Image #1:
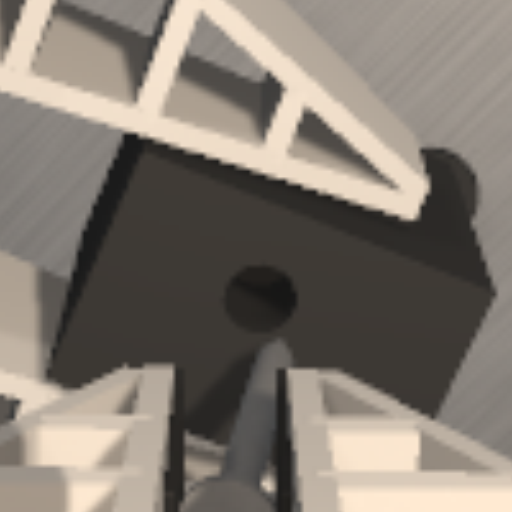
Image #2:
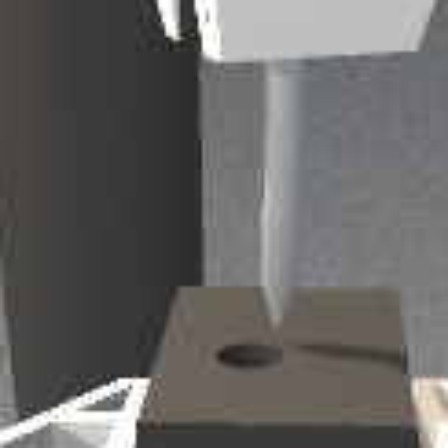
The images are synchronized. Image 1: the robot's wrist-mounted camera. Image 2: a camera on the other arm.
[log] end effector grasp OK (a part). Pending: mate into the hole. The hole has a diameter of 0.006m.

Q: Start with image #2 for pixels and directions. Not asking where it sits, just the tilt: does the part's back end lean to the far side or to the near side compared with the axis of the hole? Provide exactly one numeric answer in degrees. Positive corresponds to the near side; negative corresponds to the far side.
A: 7
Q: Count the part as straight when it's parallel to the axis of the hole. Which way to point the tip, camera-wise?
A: Toward the camera.
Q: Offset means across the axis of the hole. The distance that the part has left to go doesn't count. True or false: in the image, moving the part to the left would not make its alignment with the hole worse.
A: True
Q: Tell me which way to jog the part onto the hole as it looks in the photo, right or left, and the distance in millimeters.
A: Left, 2.3 millimeters
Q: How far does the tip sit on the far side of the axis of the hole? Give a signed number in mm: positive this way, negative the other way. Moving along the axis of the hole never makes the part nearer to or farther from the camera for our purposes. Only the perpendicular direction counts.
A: 2.6
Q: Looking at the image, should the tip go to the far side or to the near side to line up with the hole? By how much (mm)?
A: 2.6 mm to the near side
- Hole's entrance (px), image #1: [260, 299]
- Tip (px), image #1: [280, 341]
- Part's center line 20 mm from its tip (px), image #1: [250, 444]
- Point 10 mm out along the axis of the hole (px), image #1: [261, 346]
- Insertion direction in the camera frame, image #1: [-0.03, -0.26, 0.96]
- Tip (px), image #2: [277, 326]
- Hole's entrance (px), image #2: [250, 355]
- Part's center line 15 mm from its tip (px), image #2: [282, 165]
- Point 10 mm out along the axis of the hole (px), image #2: [250, 243]
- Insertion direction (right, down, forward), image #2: [0.00, 0.97, 0.25]
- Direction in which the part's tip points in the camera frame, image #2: [-0.03, 0.93, 0.36]
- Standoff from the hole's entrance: 1.6 mm
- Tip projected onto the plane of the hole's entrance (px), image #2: [277, 344]
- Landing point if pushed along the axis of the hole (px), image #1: [280, 334]
